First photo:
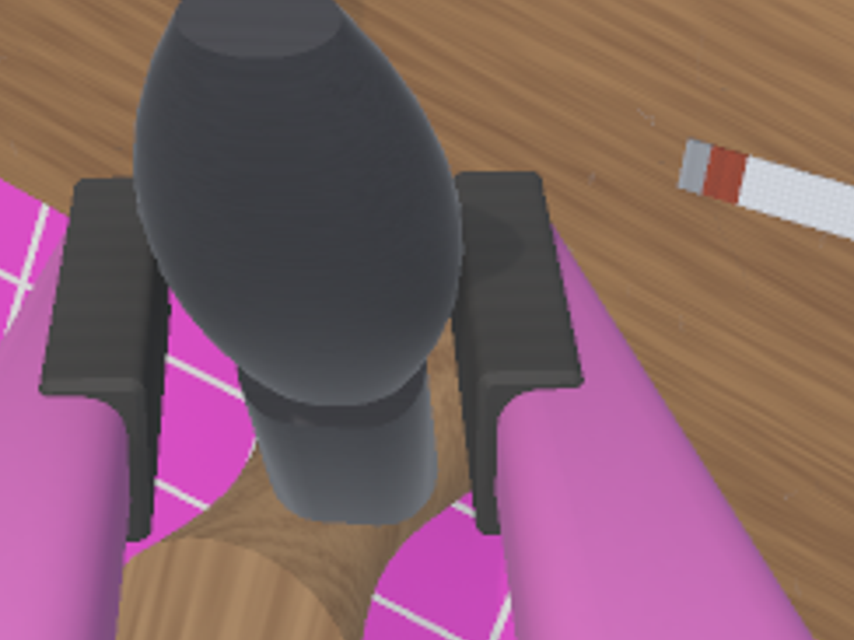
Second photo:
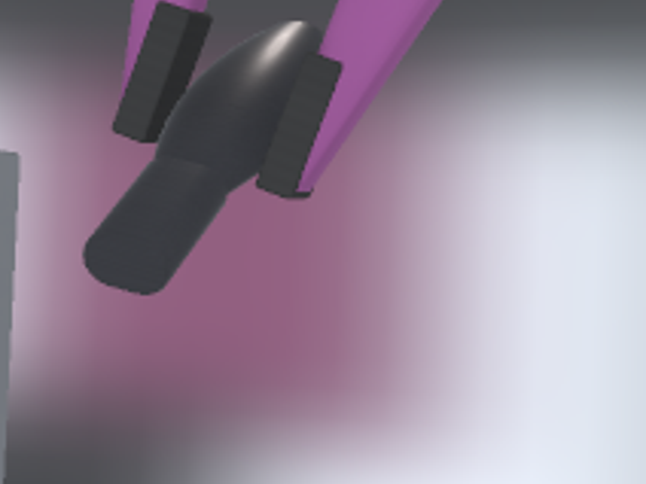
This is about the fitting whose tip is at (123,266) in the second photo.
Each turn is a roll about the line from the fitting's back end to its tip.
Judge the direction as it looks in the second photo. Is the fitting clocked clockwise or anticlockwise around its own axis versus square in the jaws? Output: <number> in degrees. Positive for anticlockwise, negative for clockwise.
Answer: 6
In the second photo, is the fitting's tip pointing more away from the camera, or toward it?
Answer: toward
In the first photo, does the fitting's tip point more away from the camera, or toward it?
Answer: away
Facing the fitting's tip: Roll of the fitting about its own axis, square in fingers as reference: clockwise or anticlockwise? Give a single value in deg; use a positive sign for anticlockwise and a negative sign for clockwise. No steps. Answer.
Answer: 6
